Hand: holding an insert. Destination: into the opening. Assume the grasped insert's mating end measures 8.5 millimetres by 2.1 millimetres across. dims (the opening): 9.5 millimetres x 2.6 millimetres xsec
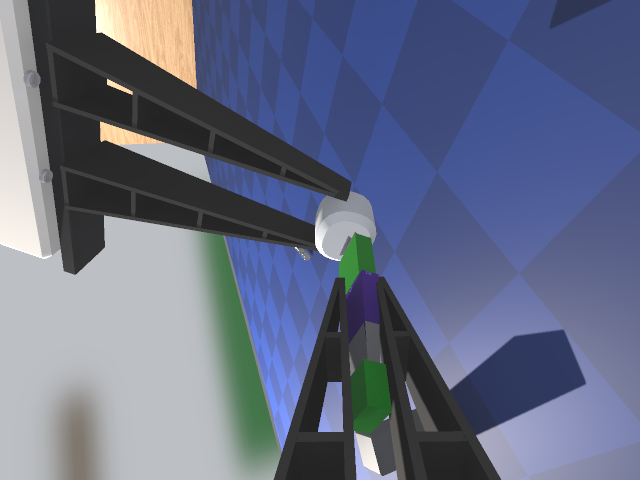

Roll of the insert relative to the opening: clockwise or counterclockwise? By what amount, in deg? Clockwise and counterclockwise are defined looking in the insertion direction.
2° clockwise
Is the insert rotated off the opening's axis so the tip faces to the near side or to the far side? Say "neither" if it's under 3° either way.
neither
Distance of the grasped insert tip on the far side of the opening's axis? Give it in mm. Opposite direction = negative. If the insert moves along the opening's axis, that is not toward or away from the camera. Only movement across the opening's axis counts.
-5.2
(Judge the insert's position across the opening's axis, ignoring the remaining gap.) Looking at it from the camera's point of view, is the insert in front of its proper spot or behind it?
front
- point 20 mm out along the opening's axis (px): [350, 287]
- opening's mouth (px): [347, 246]
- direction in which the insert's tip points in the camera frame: [0.02, -0.62, 0.78]
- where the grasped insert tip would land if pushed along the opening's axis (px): [352, 234]
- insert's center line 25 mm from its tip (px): [358, 294]
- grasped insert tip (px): [353, 238]
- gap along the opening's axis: 2.7 mm
